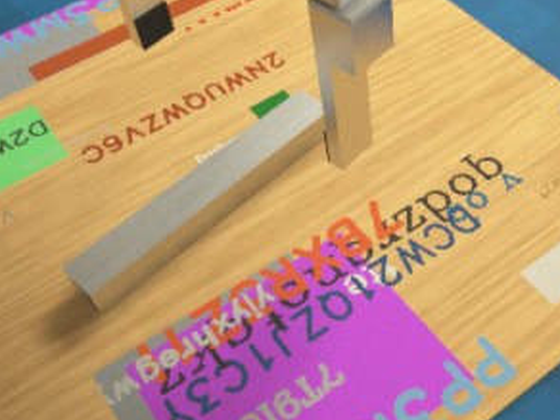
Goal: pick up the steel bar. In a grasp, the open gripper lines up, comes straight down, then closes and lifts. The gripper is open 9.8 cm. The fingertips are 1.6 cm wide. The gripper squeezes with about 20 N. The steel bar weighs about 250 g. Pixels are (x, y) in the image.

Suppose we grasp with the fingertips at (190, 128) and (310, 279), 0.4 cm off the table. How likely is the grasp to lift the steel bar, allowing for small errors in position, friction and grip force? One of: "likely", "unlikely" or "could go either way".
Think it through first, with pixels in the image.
Way in: clear.
The fingers overlap it by 1.1 cm from their tips.
Width at the pads: 2.0 cm
Once gripped, the pads press on it head-on.
Weight: about 250 g
Center of mass: (209, 193), 1.2 cm horizontally from the middle of where it's gripped
The pads can hold that.
Answer: likely
